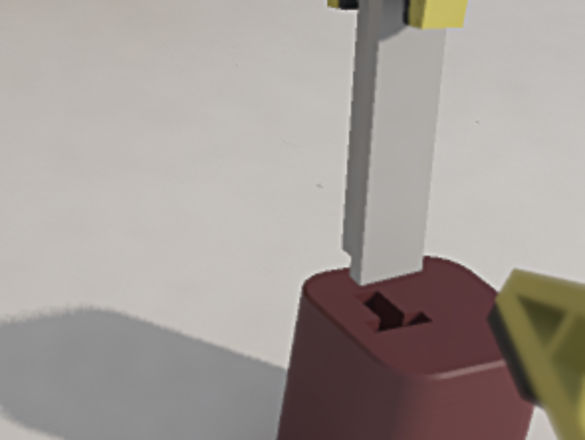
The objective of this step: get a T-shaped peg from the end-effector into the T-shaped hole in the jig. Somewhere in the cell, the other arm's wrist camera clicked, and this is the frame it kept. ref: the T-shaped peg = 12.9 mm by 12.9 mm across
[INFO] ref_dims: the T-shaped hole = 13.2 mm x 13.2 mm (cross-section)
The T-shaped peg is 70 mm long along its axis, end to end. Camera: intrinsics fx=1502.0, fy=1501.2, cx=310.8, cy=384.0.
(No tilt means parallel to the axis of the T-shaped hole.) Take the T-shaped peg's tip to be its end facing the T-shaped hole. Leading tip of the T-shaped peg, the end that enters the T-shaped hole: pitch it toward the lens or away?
Toward the lens

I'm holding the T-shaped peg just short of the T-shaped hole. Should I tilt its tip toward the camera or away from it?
Toward the camera.

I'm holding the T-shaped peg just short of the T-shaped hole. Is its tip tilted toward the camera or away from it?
Away from the camera.

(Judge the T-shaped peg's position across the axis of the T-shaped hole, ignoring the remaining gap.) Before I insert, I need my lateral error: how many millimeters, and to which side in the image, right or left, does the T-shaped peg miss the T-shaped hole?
3.9 mm, left

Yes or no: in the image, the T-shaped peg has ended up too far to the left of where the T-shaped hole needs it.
Yes

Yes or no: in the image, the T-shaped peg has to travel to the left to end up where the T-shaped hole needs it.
No

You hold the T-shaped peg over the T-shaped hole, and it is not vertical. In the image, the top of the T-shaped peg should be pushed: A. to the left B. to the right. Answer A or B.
B

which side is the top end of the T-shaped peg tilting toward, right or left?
left

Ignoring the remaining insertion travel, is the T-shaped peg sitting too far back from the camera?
No.

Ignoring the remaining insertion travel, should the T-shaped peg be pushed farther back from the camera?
Yes.

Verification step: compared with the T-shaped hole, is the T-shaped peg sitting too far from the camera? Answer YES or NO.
NO
